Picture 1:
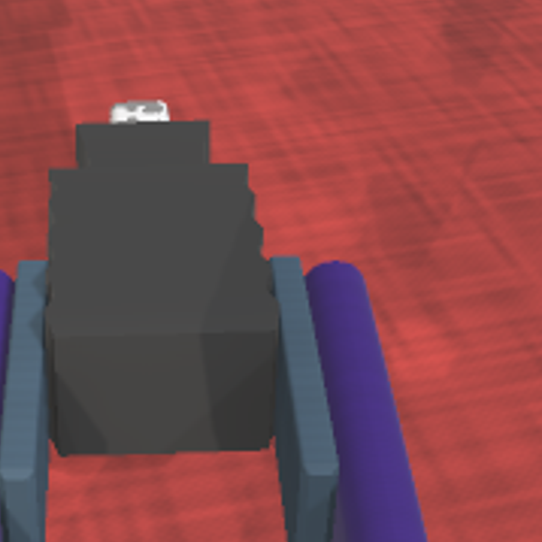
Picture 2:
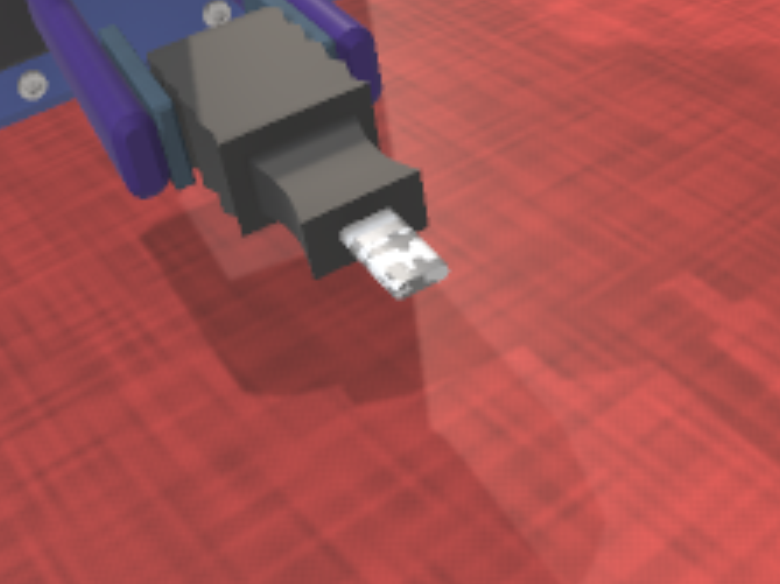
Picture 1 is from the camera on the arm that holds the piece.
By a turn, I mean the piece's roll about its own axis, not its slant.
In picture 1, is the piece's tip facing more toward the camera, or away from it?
Away
